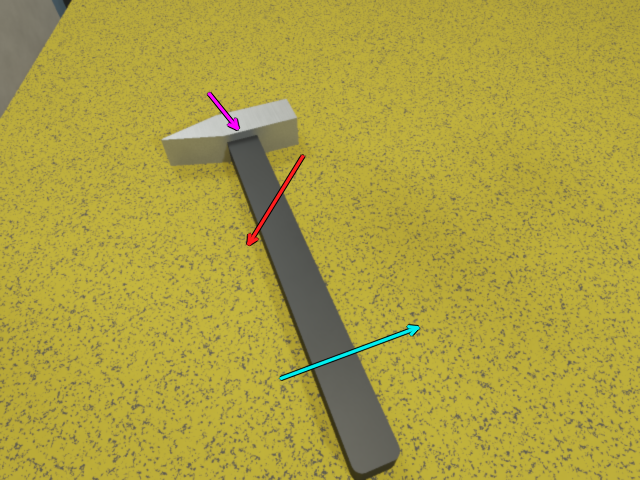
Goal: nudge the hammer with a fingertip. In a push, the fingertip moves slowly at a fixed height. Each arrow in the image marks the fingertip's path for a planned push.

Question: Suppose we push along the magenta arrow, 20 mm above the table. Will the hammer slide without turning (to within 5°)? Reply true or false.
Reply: true
